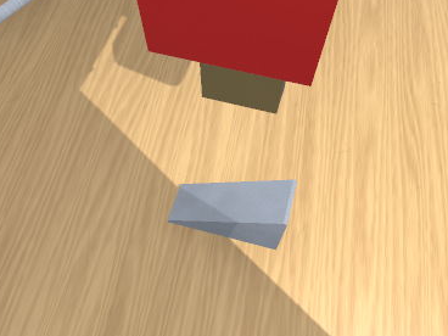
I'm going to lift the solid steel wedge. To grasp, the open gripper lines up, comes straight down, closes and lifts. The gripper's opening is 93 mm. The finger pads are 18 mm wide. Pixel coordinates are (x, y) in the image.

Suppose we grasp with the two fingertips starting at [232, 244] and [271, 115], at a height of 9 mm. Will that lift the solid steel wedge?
Yes
